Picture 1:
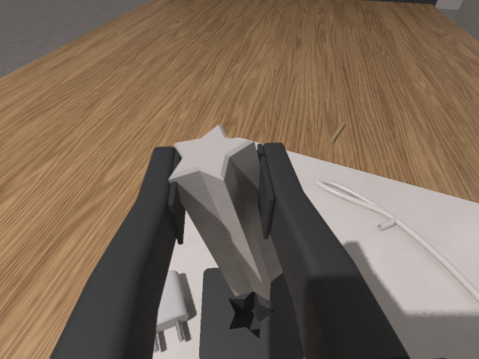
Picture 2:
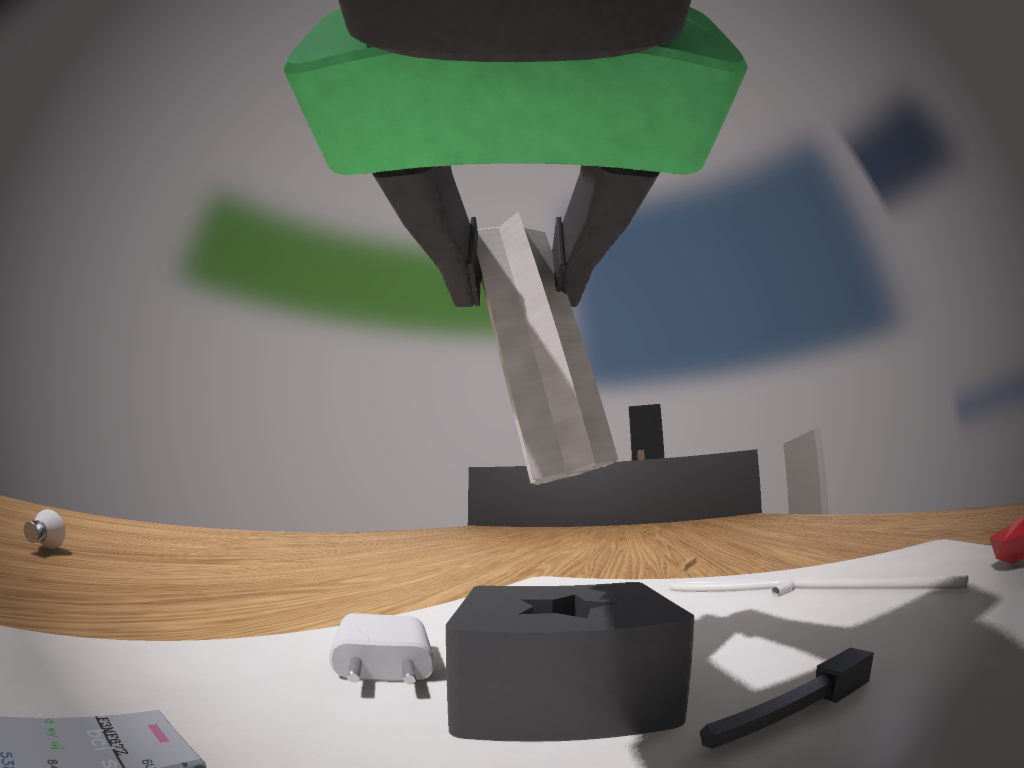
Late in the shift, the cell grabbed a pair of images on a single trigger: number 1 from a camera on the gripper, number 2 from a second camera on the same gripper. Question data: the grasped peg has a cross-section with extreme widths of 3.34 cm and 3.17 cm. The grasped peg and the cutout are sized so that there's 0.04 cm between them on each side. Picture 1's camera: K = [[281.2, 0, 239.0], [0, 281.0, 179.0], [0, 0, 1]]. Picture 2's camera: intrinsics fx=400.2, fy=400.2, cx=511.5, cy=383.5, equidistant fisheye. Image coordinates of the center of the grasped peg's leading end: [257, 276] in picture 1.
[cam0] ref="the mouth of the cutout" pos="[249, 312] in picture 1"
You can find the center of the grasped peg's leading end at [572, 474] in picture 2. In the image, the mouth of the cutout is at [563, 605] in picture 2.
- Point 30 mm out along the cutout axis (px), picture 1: [250, 294]
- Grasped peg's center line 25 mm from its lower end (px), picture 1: [248, 256]
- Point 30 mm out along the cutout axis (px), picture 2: [563, 519]
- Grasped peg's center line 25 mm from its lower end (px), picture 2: [554, 407]
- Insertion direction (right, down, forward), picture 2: [0.00, 0.95, -0.30]
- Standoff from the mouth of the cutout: 4.53 cm
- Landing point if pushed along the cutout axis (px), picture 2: [572, 602]
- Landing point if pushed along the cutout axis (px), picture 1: [253, 306]

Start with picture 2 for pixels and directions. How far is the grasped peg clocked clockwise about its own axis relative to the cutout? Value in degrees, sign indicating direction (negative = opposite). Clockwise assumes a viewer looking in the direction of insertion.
-2

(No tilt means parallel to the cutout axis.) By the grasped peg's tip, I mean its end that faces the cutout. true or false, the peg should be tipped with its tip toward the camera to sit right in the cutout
true

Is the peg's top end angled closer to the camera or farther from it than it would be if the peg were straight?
It's angled closer to the camera.

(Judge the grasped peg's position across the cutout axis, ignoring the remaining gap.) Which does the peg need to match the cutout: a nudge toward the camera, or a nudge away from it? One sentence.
It needs a nudge toward the camera.

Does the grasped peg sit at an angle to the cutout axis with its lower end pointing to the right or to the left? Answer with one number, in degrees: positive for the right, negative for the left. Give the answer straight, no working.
+13

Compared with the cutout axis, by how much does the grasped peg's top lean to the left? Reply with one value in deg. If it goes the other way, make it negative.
+13

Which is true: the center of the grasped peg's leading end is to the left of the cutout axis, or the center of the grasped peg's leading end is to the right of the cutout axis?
Right

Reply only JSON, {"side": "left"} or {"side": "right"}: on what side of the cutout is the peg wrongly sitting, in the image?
{"side": "right"}

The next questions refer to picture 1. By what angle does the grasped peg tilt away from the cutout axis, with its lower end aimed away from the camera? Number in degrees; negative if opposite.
+3

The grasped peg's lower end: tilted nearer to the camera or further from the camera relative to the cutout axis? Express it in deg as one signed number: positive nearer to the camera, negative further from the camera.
-3
